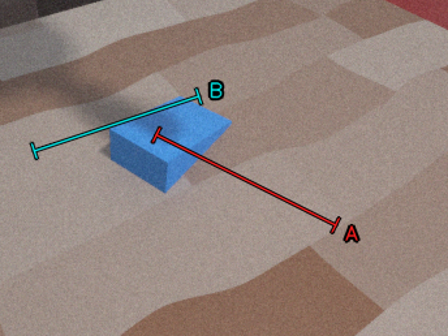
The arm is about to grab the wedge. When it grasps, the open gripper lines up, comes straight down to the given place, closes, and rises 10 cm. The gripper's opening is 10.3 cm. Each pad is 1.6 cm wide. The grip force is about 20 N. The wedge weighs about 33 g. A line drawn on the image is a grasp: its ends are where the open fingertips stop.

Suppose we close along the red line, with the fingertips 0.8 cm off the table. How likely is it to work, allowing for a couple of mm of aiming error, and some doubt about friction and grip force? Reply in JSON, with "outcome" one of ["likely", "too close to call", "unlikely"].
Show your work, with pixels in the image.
Open fingertips: [156, 134] and [335, 225]
Way in: a finger hits the wedge at [137, 123].
Answer: {"outcome": "unlikely"}
